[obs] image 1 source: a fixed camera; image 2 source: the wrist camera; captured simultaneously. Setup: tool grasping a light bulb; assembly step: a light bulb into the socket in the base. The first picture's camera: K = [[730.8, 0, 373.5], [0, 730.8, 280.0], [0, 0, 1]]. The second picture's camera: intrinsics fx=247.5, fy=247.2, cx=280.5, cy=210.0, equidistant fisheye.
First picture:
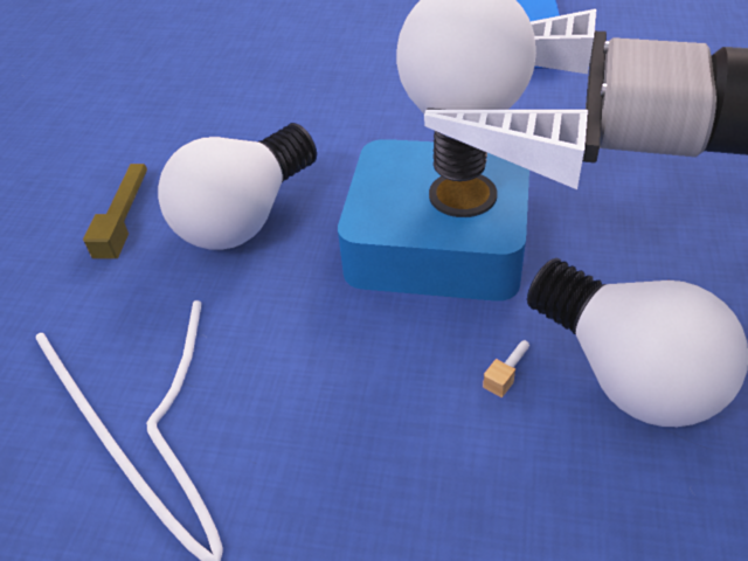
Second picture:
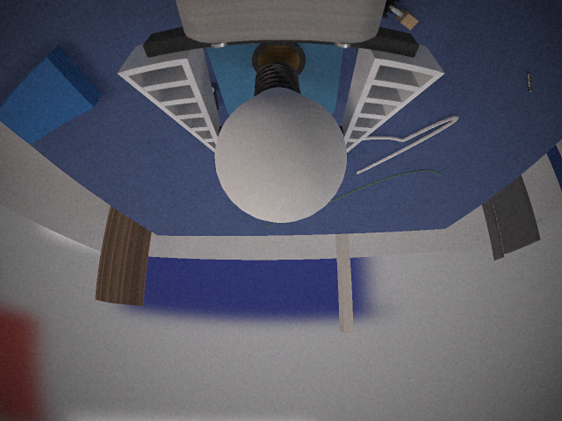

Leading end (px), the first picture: (459, 165)
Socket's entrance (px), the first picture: (463, 191)
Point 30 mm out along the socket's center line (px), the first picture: (464, 141)
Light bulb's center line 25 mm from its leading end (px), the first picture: (461, 122)
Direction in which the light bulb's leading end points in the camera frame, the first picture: [0.05, 0.66, 0.75]
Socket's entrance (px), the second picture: (278, 61)
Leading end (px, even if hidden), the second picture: (276, 78)
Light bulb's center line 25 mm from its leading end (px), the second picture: (278, 105)
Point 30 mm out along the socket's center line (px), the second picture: (278, 90)
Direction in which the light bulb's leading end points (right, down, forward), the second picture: [-0.04, -0.91, 0.40]
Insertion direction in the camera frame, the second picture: [0.00, -0.93, 0.38]
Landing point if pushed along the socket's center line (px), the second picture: (276, 64)
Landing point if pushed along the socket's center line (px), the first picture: (458, 189)

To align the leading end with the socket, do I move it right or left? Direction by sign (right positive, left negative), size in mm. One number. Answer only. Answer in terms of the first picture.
2.1

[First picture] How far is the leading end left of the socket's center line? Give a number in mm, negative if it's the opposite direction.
2.1

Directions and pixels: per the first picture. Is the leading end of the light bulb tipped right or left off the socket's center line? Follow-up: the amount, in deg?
1 degree left

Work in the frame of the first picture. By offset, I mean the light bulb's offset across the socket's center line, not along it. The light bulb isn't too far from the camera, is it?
Yes, it is.

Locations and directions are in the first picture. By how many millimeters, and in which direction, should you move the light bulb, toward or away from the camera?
1.5 mm toward the camera

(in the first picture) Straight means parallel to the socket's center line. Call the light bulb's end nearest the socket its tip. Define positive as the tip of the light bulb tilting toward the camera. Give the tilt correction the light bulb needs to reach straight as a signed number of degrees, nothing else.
3
